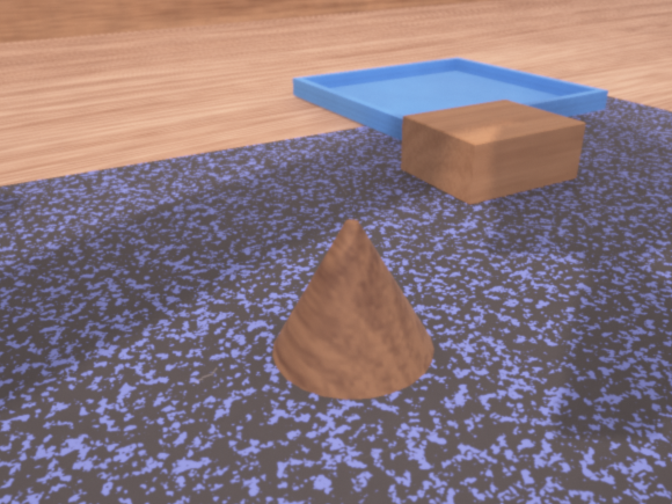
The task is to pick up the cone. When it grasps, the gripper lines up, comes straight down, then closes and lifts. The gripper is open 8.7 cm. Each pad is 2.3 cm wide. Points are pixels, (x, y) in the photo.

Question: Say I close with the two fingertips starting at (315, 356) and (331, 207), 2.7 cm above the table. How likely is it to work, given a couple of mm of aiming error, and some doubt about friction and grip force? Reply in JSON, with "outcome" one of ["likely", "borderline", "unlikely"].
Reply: {"outcome": "borderline"}
